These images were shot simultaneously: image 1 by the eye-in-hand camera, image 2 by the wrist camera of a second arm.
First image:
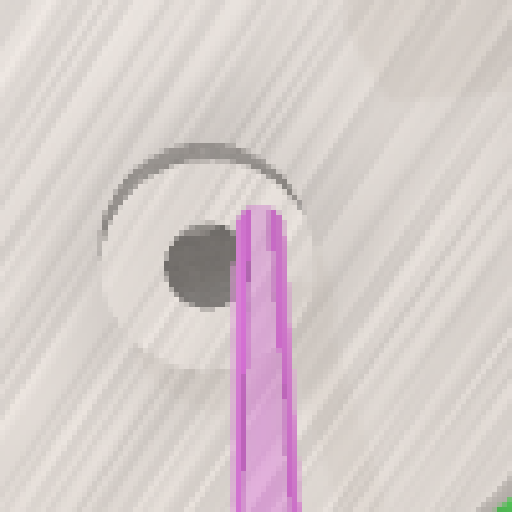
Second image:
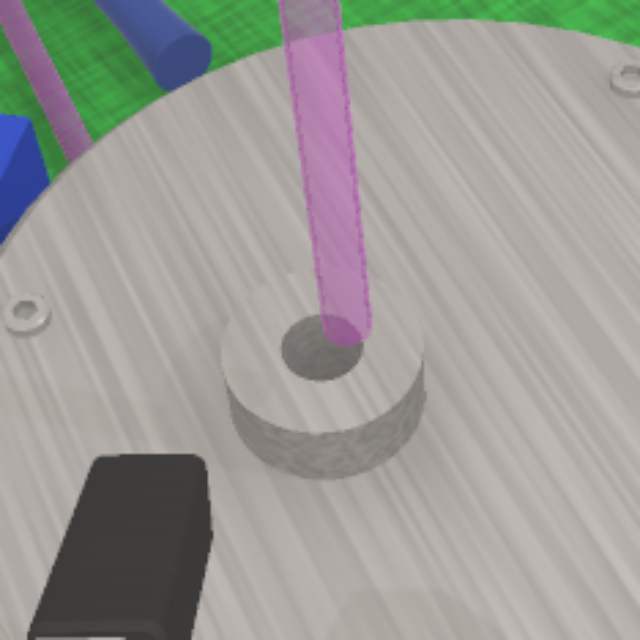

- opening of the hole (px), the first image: (208, 266)
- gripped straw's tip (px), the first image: (259, 229)
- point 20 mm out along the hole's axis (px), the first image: (220, 324)
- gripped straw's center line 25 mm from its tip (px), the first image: (262, 327)
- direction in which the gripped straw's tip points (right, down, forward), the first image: [0.03, -0.37, 0.93]
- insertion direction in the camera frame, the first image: [-0.03, -0.30, 0.95]
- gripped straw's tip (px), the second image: (347, 327)
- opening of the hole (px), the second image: (322, 347)
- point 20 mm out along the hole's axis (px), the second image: (306, 204)
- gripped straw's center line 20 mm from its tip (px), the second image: (326, 148)
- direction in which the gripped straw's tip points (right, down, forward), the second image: [0.08, 0.67, 0.74]
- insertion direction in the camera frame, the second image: [0.05, 0.60, 0.80]
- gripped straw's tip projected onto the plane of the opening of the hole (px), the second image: (354, 401)
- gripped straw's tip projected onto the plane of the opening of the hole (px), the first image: (250, 201)
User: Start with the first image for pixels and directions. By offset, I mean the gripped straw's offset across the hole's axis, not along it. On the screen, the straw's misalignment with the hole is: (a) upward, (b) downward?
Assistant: (a) upward
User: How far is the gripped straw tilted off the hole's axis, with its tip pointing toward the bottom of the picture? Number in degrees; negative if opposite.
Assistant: -4
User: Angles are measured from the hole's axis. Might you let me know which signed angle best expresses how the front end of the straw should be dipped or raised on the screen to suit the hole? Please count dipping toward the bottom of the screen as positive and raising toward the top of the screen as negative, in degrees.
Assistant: +4°
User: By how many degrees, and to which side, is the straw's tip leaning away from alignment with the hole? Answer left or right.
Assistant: 3 degrees, right
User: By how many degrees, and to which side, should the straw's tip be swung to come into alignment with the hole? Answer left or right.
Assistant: 3 degrees, left
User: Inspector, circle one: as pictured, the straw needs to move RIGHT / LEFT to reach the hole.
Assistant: Left
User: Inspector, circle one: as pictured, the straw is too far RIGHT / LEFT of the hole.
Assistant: Right
